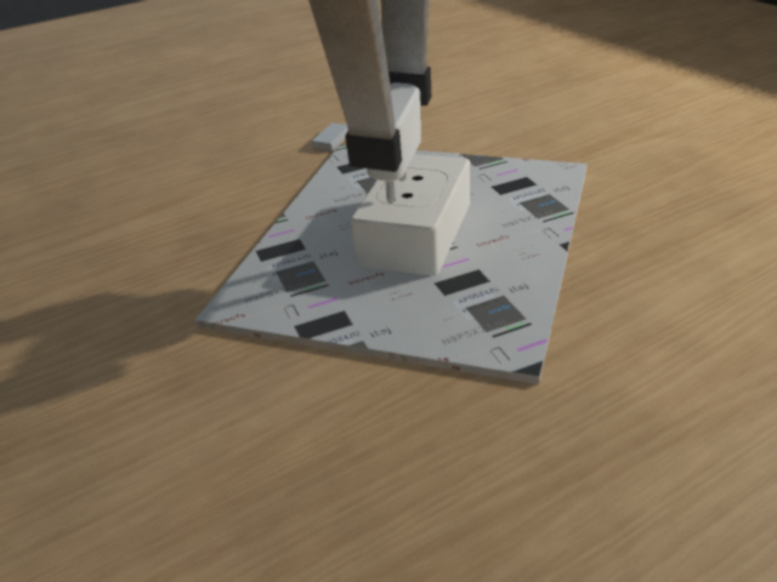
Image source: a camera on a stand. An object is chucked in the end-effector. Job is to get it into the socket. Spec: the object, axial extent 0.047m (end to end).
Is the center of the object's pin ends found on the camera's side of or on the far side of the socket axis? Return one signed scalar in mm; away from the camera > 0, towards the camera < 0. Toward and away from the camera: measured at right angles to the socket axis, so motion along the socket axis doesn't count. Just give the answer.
-19
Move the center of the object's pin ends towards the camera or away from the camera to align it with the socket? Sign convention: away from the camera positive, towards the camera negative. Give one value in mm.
19
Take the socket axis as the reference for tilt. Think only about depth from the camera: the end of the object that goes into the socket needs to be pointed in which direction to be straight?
Toward the camera
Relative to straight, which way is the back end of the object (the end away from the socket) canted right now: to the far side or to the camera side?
Camera side
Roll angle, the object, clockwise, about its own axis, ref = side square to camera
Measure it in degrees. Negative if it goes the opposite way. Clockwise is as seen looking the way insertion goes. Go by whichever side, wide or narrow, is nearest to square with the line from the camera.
19
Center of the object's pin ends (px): [396, 190]
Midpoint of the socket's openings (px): [412, 186]
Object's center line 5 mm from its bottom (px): [396, 181]
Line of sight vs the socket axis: 62°
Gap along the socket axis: 9 mm
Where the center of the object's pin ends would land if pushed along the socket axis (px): [397, 205]
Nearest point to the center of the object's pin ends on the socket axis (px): [411, 171]
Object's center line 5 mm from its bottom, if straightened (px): [396, 181]
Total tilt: 7°
